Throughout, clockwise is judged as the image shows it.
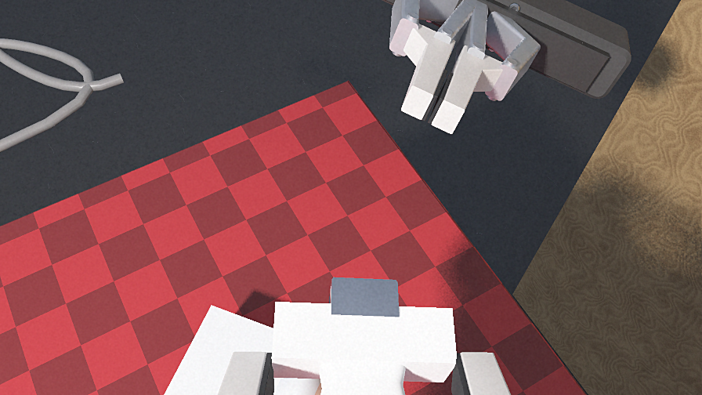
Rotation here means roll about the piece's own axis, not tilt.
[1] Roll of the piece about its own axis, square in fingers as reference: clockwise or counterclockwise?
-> clockwise
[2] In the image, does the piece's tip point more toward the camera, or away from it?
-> away
